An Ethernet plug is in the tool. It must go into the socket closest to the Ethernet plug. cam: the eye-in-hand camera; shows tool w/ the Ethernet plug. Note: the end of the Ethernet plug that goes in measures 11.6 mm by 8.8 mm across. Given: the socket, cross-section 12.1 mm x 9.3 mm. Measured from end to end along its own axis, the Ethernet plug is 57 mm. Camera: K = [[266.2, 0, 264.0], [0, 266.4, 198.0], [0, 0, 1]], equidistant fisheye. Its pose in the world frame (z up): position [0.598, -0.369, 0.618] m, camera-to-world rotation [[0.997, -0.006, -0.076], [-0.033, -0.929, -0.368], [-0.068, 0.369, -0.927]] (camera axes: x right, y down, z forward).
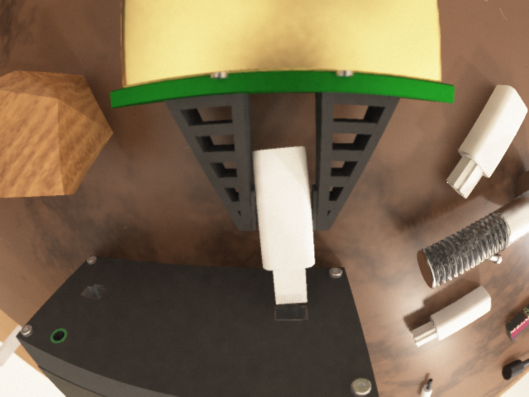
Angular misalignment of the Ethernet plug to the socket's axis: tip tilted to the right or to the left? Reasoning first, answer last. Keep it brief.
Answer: Tip at [291, 299]
50 mm back along its center line: [280, 168]
If it were straight, that would be at [293, 173]
The difference has a component of 14.4 px to the left
At about 3.05 px/mm, that's 14.4 / 3.05 = 4.7 mm
Its back end leans asin(4.7 / 50) = 5° that way, so its tip points to the right
=> right
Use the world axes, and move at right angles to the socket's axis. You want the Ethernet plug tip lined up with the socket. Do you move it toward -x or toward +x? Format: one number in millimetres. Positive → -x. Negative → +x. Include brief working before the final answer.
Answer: Move to the right ≈ 0.0 mm, along [1.00, 0.00, 0.04]
Move away from the viewer ≈ -0.7 mm, along [0.04, 0.00, -1.00]
x: 0.0 × 1.0 + -0.7 × 0.04 = 0.0 mm
=> 0.0
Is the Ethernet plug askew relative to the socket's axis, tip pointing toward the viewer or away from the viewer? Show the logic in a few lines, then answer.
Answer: If it were straight, the Ethernet plug would be seen about 47° from end-on
It's seen about 64° from end-on
Its back end leans 64 - 47 = 17° away from the viewer, so its tip points toward the viewer
=> toward
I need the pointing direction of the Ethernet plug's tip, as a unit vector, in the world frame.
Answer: [0.08, -0.95, 0.30]
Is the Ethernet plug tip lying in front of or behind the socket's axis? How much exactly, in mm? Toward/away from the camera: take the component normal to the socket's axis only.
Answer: behind, 0.7 mm
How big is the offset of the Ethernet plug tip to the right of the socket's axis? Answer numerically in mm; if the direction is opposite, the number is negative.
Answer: 0.0
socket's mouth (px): [290, 312]
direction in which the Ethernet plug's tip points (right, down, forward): [0.09, 0.99, 0.07]
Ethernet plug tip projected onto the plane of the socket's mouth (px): [291, 311]
